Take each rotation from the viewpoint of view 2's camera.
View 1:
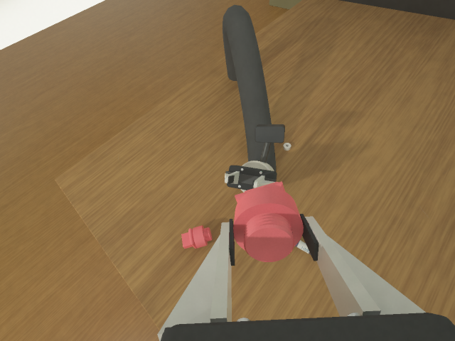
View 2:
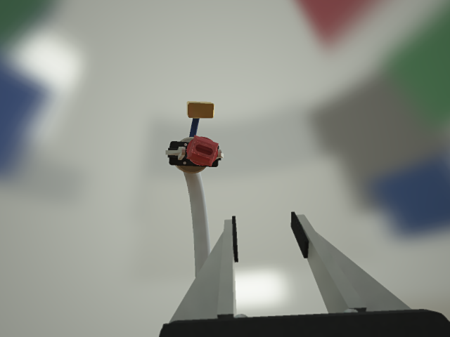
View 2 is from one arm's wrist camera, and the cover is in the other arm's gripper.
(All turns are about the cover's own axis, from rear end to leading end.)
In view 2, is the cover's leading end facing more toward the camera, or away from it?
Toward

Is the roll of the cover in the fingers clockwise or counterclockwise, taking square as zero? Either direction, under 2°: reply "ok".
Clockwise

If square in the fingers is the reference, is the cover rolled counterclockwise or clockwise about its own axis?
Clockwise
